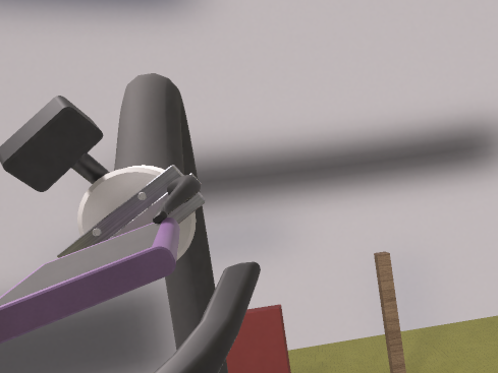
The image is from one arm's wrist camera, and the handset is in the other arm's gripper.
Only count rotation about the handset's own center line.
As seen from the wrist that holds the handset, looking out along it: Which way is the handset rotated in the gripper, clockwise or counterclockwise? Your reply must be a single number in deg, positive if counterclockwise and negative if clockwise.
18
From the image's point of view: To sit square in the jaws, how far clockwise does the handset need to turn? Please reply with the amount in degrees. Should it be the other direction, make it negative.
-18
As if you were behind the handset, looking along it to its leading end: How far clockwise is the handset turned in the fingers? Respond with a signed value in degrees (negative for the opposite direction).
-18
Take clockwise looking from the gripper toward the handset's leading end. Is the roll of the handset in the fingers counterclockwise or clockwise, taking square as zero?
Counterclockwise
